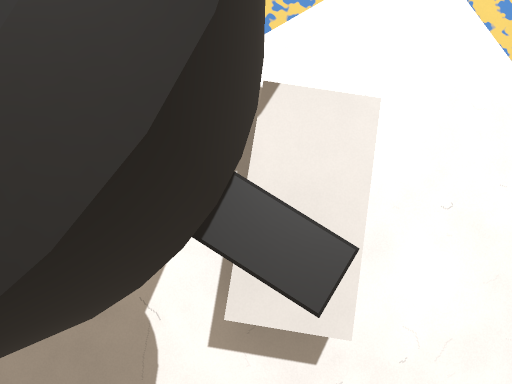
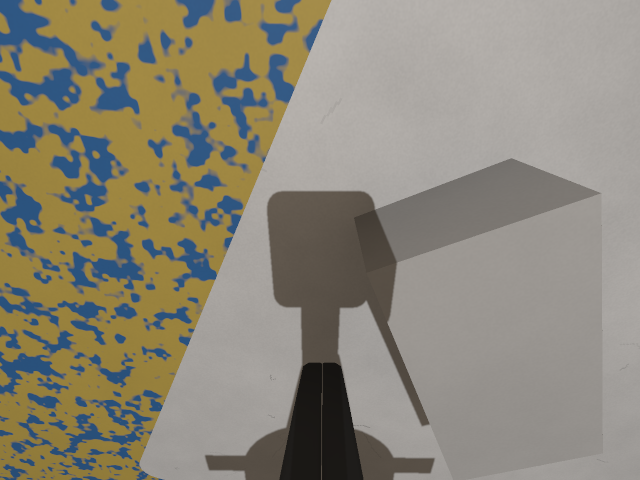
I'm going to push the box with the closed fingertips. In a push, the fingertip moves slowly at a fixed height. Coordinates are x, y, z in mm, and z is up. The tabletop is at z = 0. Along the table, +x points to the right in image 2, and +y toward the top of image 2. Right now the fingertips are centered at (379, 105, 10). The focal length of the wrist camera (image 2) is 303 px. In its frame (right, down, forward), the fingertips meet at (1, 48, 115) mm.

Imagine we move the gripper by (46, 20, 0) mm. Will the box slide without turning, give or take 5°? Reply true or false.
true
